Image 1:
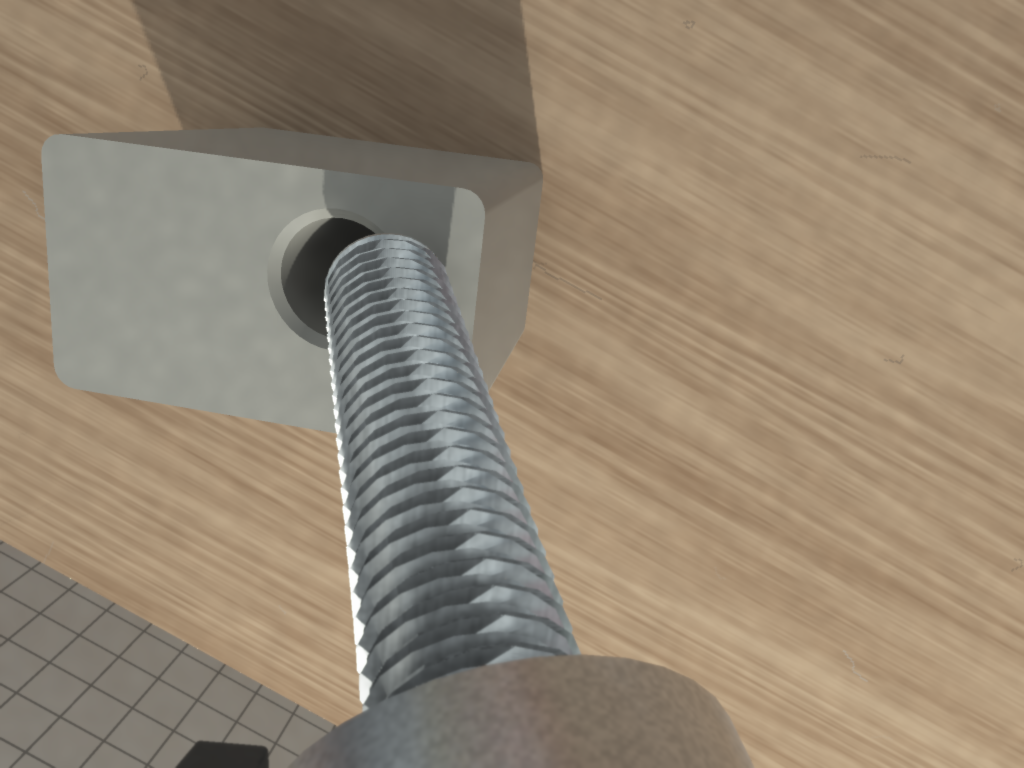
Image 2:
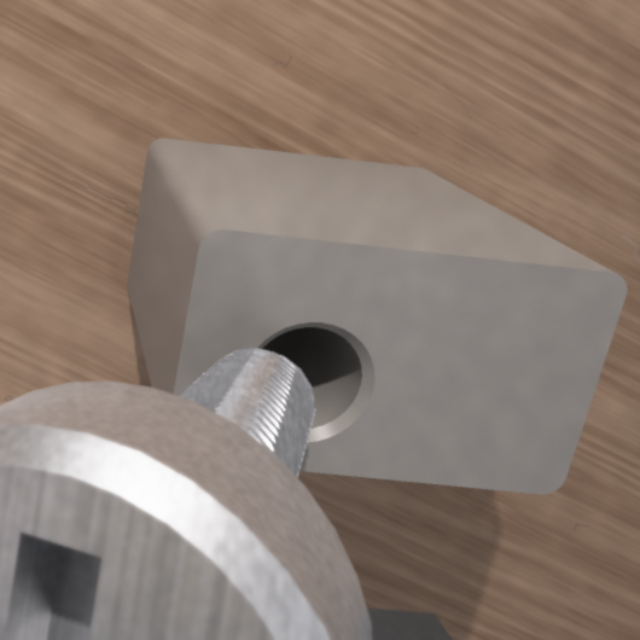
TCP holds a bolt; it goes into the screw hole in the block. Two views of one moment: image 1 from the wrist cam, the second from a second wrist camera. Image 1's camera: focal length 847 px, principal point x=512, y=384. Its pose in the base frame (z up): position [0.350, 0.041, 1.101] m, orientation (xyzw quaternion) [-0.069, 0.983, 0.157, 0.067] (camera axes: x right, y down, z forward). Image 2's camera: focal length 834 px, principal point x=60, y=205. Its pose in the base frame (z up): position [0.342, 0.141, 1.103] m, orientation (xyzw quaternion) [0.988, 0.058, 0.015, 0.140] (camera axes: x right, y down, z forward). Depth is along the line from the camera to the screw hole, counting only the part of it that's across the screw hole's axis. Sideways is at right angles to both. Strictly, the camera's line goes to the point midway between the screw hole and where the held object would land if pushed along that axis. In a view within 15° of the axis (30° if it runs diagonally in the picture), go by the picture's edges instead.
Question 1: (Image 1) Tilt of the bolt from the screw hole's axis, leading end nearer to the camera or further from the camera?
further
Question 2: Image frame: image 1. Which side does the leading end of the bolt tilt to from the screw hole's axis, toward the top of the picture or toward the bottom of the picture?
up
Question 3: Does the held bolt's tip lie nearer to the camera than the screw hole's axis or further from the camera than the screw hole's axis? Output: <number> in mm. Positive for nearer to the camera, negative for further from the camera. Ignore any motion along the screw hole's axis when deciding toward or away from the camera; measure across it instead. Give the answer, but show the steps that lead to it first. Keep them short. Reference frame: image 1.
Image 1: leading end at x=386, y=287, screw hole at x=335, y=281
Image 2: leading end at x=257, y=403, screw hole at x=308, y=383
Let g be the gap along the axis, d the offset away from image 1's camera, and s the offset downward in image 1
s ≈ 4.9 mm
In image 1 it looks -6.6 mm out along the axis: 0.39 g + 0.92 d - 0.04 s = -6.6
In image 2 it looks -1.3 mm out along the axis: 0.54 g + 0.04 d - 0.84 s = -1.3
Solving: g = 5.9 mm, d = -9.5 mm
So: 9.5
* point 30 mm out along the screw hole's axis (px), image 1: x=258, y=322
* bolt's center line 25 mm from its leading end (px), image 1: x=404, y=371
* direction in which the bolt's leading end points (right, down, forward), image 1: [-0.22, -0.55, 0.80]
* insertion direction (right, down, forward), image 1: [0.15, -0.30, 0.94]
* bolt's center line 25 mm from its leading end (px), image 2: x=236, y=436
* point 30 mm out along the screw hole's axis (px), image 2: x=368, y=481
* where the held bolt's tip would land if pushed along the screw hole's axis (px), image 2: x=249, y=386
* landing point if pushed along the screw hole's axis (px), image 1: x=396, y=280
